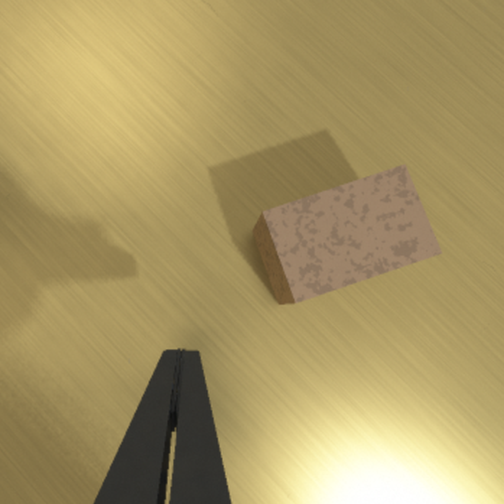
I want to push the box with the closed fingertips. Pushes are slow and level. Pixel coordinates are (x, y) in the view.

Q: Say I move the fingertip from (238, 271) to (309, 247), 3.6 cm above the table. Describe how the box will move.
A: It slides along with almost no turn.
